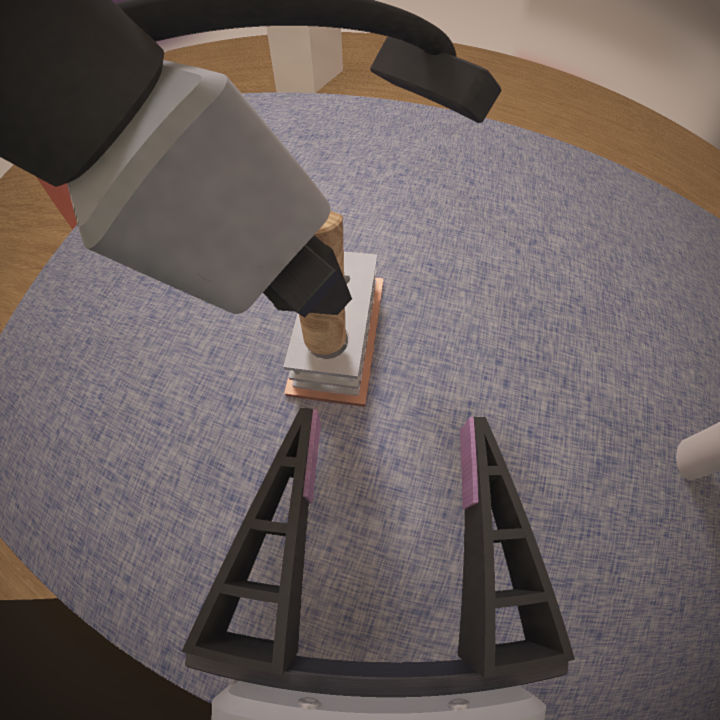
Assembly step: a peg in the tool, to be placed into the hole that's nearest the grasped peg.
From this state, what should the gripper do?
Tilt the peg's tail end 3 degrees left and 5 degrees closer to the camera, pivoting on its bottom. Roll it 25 degrees counterclockwise, as seen from its tail end. Shift the peg 1.5 mm right and 3.8 mm farther from the camera. Then slide it straight in.
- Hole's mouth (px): (327, 340)
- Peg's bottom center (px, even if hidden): (324, 337)
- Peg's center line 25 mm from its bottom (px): (322, 312)
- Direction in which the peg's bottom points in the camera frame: [-0.01, 0.54, 0.84]
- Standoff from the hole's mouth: 9.7 mm
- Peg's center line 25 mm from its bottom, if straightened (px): (320, 316)
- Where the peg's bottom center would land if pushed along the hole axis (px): (326, 345)
